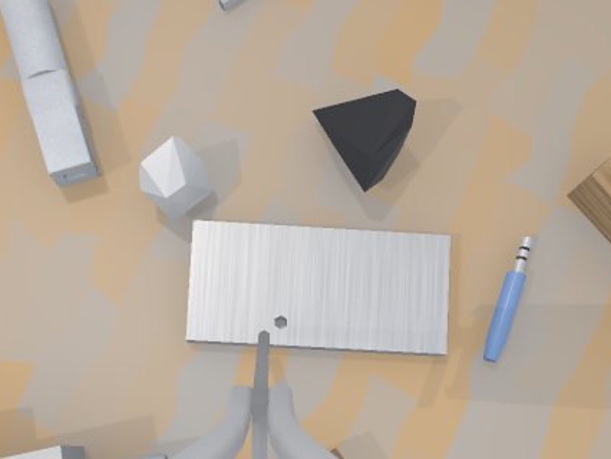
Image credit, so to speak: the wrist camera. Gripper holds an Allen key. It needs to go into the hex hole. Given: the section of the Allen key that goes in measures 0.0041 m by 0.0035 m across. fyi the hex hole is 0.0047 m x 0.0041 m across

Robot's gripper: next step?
Swing the Allen key's top 26° toward the top of the picture, pivoting on its tip. Roll it 3° clockwise, as seen from its top. Move the Allen key 6 mm to the right and 6 mm toward the top of the picture. Then slide it straight in.
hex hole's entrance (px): (280, 322)
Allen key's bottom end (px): (264, 336)
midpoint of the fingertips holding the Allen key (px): (260, 392)
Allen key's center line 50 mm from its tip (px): (260, 389)
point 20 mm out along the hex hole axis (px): (283, 309)
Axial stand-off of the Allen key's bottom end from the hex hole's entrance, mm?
Hard to tell when looking along the axis: roughly 0 to 16 mm. A side view would help.
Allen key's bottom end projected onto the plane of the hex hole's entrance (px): (264, 339)
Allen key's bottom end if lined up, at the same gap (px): (281, 318)
